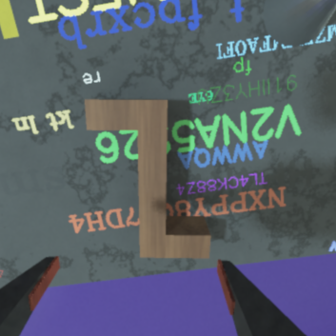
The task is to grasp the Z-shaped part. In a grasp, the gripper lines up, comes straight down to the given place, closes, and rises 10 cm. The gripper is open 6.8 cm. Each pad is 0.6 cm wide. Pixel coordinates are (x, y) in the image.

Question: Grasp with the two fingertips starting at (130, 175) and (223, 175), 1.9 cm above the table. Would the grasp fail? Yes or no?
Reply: No
